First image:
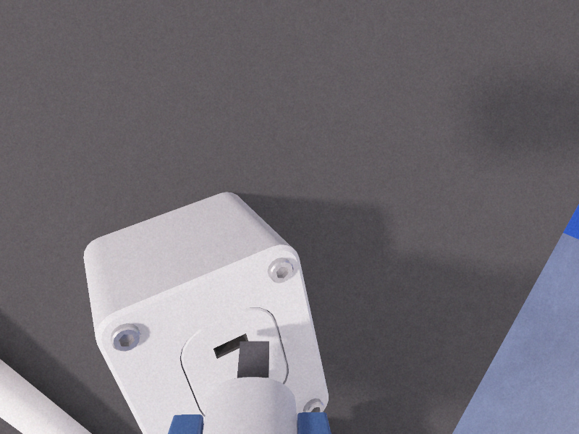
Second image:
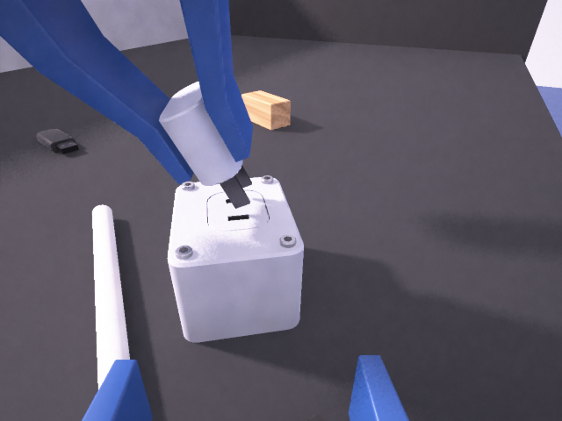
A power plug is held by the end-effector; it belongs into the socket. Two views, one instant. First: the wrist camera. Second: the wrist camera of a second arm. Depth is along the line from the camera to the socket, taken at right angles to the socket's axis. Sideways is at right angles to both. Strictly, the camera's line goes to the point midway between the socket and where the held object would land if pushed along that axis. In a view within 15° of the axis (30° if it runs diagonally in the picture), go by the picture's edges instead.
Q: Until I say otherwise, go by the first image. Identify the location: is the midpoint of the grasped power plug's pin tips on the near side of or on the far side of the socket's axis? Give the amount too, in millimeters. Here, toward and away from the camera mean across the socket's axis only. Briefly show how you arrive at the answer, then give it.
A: The first image: tip at (255, 363), socket at (238, 366)
The second image: tip at (244, 195), socket at (237, 208)
Let g be the gap along the axis, d the offset away from the first image's camera, and s the offset to the right in the first image
s ≈ 3.7 mm
In the first image it looks 1.5 mm out along the axis: 0.69 g + 0.72 d - 0.02 s = 1.5
In the second image it looks 4.8 mm out along the axis: 0.85 g - 0.52 d + 0.11 s = 4.8
Solving: g = 4.1 mm, d = -1.7 mm
Final answer: 1.7 mm to the near side
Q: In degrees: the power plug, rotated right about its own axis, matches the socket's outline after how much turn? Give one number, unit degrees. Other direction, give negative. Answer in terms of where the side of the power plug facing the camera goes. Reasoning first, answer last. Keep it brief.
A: Across its tip, its midline runs from (241, 363) to (269, 363)
Matched to the socket, that would run from (241, 365) to (269, 361)
So it's rolled about 11° right
Final answer: -11
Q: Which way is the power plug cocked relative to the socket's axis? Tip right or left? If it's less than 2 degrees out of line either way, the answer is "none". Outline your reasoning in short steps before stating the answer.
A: Tip at (255, 363)
10 mm back along its center line: (254, 400)
If it were straight, that would be at (273, 393)
The difference has a component of 20.2 px left
At about 4.98 px/mm, that's 20.2 / 4.98 = 4.1 mm
Its back end leans asin(4.1 / 10) = 24° that way, so its tip points right
Final answer: Right
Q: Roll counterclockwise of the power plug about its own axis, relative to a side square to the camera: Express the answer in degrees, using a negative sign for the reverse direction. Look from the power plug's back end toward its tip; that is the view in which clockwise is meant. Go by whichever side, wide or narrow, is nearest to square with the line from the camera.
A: 3
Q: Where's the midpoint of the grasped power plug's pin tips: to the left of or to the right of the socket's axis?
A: Right
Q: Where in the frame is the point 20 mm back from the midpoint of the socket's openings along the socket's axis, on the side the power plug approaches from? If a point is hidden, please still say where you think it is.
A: (272, 429)
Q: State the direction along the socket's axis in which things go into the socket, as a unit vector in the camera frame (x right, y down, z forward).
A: [-0.42, -0.36, 0.83]
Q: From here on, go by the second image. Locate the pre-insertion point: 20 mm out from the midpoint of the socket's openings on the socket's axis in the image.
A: (233, 161)
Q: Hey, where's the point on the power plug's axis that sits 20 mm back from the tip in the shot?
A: (219, 154)
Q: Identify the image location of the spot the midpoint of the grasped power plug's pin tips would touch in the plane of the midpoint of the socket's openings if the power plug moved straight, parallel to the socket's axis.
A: (244, 204)
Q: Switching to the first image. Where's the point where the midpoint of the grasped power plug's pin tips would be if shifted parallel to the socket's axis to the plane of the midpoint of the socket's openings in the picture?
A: (249, 352)
